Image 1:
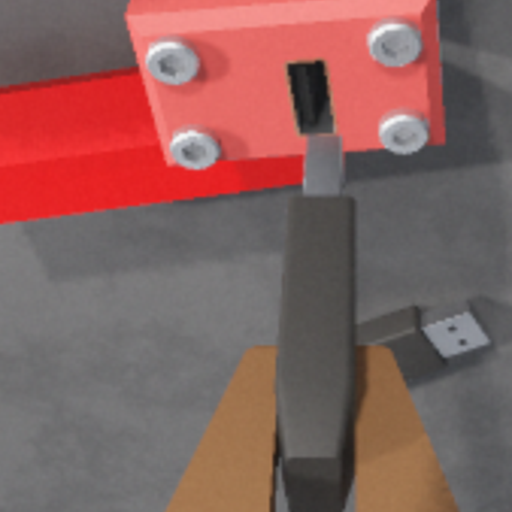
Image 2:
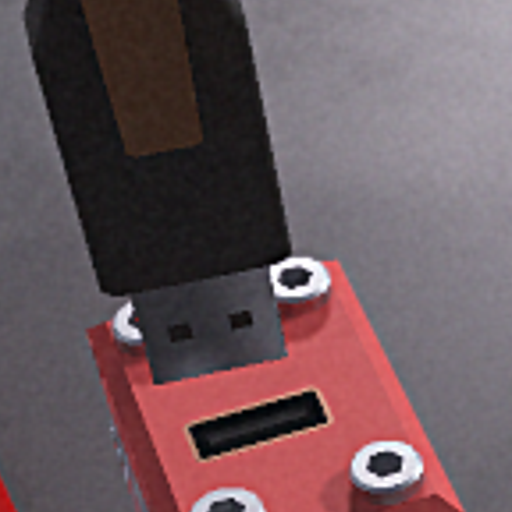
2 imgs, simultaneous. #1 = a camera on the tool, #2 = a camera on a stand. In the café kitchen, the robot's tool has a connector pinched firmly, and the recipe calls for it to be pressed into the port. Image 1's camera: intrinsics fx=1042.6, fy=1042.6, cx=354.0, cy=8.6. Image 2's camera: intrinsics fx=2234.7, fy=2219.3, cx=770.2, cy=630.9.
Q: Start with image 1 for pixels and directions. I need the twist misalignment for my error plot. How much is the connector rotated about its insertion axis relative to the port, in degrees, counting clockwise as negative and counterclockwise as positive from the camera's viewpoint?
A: -5.8°
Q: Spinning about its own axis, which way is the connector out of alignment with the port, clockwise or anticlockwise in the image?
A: It's out clockwise.
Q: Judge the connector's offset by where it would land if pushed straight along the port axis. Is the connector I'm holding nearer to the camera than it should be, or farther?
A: It's farther than it should be.
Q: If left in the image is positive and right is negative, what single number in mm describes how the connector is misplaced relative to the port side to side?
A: -2.2 mm
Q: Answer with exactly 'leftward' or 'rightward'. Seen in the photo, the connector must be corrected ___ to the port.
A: leftward
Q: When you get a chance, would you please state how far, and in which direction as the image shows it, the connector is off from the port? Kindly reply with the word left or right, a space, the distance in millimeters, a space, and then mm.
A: right 2.2 mm
